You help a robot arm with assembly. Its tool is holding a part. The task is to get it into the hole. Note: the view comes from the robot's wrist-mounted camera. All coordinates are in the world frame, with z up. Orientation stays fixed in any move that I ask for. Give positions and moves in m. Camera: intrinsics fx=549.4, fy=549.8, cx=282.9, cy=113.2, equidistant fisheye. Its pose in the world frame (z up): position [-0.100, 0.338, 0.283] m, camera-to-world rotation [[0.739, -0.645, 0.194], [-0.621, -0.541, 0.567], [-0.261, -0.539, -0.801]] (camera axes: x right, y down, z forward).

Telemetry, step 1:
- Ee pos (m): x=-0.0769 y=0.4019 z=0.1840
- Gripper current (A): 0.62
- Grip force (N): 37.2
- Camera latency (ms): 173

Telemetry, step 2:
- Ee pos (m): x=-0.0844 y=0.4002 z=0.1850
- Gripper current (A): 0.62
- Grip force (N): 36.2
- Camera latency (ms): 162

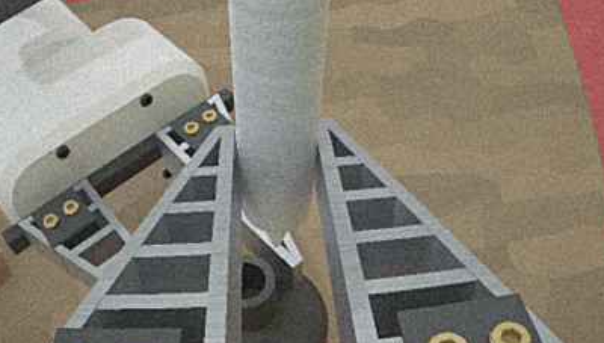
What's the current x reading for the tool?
-0.0844 m
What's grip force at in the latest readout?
36.2 N
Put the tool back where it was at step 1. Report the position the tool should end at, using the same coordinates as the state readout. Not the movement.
x=-0.0769 y=0.4019 z=0.1840
